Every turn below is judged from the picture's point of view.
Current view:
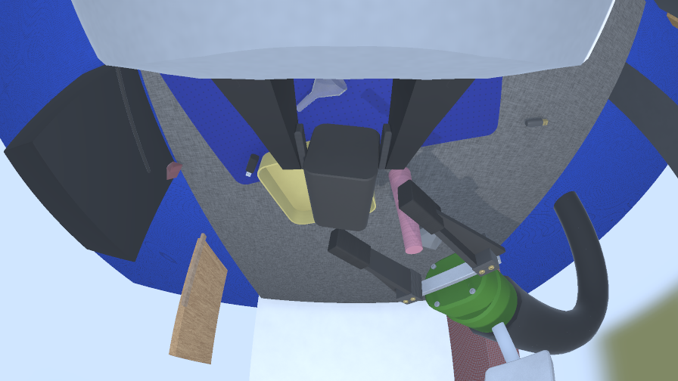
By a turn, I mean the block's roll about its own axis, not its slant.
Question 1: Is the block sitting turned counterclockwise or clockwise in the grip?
clockwise
